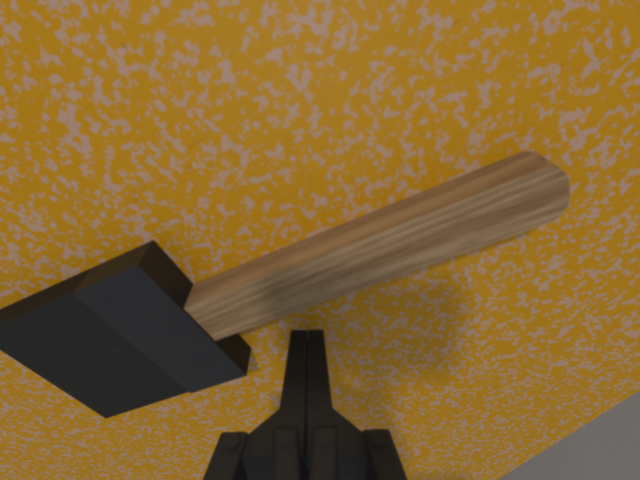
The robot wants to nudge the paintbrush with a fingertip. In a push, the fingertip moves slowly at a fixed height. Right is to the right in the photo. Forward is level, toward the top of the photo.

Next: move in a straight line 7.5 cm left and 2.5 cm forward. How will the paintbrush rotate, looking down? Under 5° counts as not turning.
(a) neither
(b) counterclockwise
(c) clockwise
c
